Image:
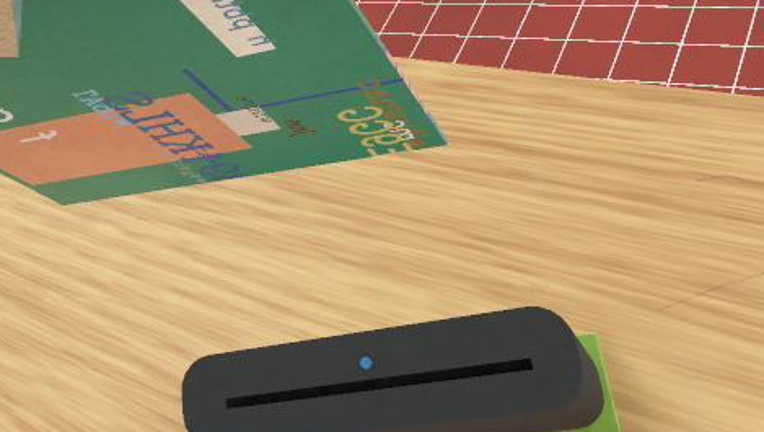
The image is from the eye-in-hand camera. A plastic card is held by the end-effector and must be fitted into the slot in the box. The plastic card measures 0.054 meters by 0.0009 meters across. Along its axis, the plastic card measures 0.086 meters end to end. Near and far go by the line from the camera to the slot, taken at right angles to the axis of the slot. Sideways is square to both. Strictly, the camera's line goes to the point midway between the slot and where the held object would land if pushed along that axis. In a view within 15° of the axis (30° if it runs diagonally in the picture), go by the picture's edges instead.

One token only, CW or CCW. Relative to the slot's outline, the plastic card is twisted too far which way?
CW
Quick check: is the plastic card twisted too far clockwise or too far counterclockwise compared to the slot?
clockwise
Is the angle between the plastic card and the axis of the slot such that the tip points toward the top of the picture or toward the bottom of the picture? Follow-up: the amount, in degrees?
1° down
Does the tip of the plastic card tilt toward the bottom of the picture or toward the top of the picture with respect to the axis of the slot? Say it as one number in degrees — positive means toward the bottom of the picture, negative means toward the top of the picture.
1
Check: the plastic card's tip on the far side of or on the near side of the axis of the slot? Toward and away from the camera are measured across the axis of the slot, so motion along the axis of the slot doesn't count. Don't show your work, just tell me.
Far side
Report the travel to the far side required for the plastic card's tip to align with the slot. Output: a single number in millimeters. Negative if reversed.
-9.2
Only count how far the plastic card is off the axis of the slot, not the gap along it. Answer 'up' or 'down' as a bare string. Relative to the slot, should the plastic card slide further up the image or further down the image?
down
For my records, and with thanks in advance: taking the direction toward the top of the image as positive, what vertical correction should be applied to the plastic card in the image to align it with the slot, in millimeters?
-17.8 mm
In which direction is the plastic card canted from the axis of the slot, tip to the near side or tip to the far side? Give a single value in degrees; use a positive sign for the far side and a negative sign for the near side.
-2
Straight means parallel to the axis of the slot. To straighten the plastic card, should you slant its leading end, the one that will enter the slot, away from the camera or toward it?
away
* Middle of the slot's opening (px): [369, 385]
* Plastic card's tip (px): [238, 175]
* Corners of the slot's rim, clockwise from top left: [228, 398], [527, 358], [529, 370], [229, 408]
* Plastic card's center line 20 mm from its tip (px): [168, 121]
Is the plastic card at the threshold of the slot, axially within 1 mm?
No
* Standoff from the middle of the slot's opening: 62.7 mm
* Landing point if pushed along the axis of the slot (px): [369, 270]
